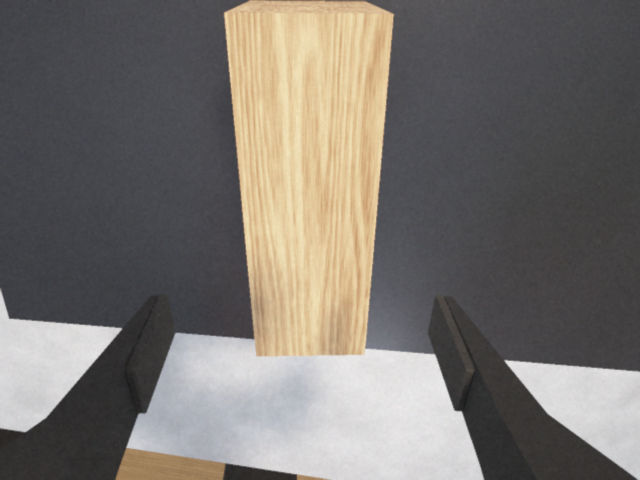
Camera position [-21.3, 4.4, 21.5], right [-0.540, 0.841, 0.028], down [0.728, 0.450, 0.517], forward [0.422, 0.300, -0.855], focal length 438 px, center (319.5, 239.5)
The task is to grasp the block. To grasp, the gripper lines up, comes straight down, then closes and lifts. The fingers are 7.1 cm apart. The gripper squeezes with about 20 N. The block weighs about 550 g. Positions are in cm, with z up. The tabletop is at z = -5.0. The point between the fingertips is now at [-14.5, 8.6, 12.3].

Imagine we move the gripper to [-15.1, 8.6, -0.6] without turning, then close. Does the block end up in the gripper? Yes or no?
Yes

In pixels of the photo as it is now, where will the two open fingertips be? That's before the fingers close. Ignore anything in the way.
[242, 141] and [379, 143]

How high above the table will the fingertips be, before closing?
4.4 cm

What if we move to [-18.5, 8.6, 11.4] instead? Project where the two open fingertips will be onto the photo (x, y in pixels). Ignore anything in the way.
[244, 187] and [522, 191]

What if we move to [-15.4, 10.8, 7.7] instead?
[270, 239] and [461, 240]

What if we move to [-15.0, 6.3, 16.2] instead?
[6, 389] and [407, 387]

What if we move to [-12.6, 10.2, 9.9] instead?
[212, 324] and [414, 324]

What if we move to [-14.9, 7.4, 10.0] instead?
[160, 239] and [392, 241]

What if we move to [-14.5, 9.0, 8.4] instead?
[212, 245] and [413, 247]

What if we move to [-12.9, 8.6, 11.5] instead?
[157, 331] and [390, 331]
